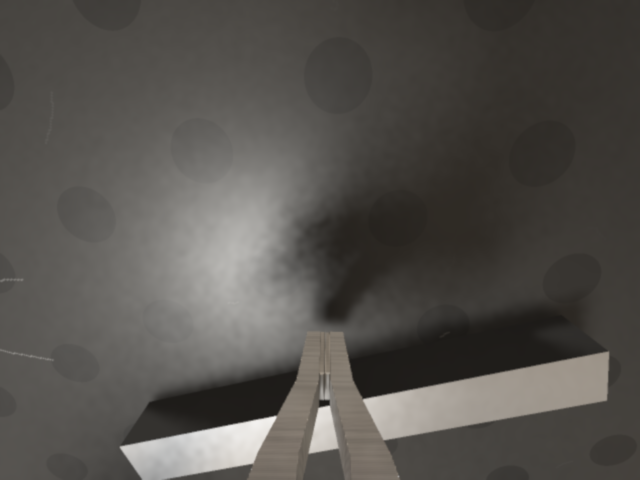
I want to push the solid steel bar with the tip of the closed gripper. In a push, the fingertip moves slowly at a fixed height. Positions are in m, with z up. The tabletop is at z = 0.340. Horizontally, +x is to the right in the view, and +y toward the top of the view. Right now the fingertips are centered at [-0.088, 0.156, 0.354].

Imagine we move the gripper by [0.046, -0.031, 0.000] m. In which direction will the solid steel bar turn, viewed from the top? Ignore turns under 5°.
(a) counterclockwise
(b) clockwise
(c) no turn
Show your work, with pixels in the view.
The push goes from [325, 343] to [426, 401].
In the view, it goes mostly right.
The center of mass is at [347, 401].
The push's line passes above the center of mass.
Pushing right, above the center of mass, turns it clockwise.
Answer: b

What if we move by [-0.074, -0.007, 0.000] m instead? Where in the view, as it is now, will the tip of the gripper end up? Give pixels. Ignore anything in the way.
[153, 355]

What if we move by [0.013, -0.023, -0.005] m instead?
[352, 376]
